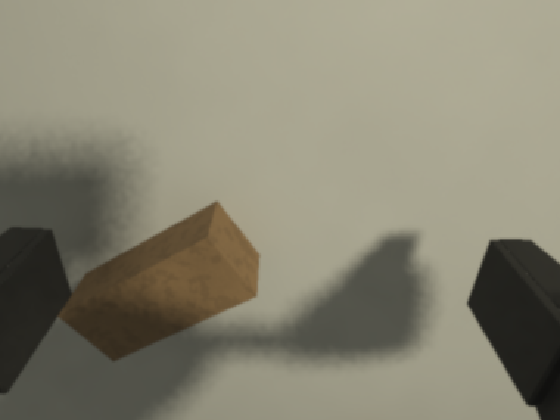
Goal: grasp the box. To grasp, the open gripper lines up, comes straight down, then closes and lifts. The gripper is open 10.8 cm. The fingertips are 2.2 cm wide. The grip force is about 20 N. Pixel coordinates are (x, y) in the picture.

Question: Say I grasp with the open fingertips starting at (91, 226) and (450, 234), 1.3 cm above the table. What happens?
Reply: A finger catches its edge, and pushes it aside.
